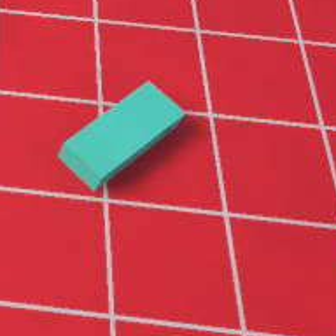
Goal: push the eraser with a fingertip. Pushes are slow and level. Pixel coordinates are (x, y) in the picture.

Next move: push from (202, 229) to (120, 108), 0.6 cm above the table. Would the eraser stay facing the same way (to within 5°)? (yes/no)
no
